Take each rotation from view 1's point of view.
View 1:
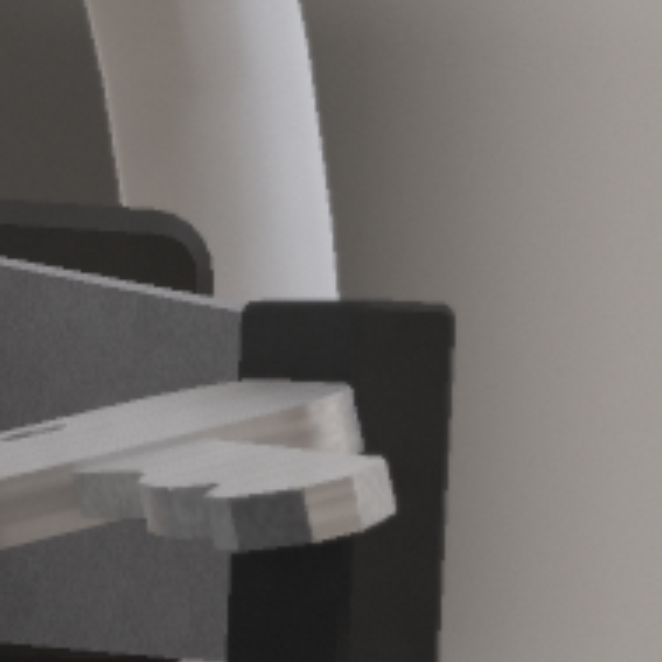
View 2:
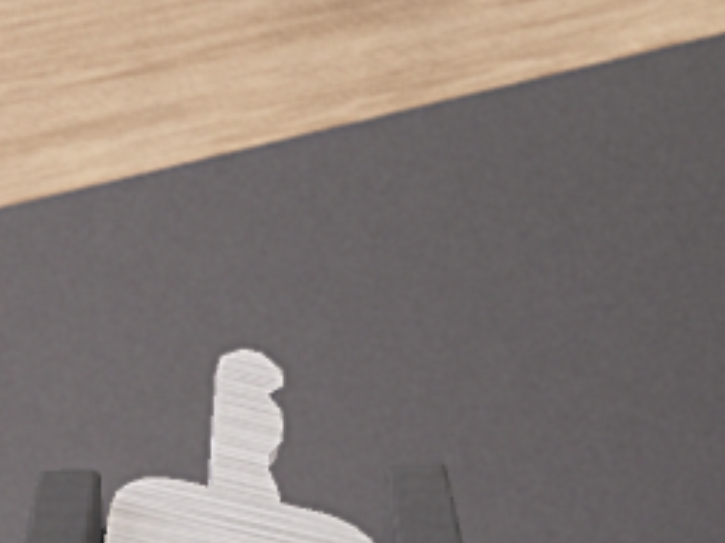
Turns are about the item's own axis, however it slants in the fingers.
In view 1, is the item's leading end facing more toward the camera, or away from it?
toward
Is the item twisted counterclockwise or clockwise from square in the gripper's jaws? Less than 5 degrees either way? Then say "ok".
counterclockwise
